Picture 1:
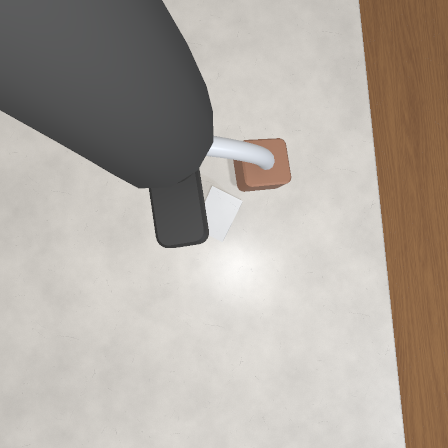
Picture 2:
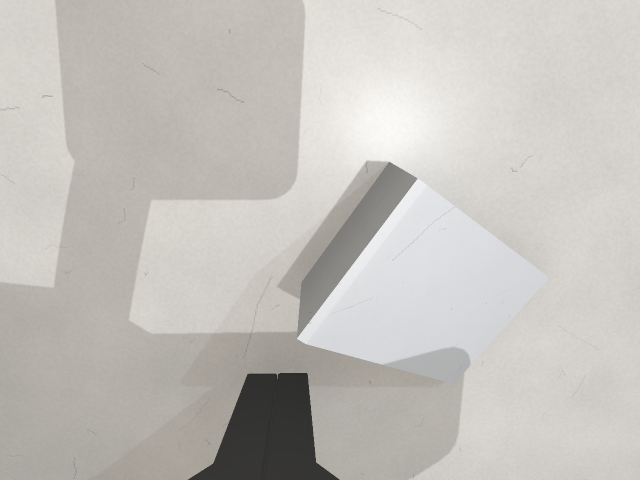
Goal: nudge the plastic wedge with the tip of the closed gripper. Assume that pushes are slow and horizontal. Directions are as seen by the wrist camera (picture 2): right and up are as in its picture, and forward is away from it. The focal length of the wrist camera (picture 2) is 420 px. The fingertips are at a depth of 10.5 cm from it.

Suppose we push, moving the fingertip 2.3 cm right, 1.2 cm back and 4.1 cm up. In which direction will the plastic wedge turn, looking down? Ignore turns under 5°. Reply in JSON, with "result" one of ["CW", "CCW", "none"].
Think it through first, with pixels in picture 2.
The push goes from [278, 390] to [378, 222].
In picture 2, it goes mostly up.
The center of mass is at [410, 278].
The push's line passes left of the center of mass.
Pushing up, left of the center of mass, turns it clockwise.
Answer: {"result": "CW"}

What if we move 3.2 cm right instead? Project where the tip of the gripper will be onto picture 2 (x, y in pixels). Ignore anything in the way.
[406, 391]
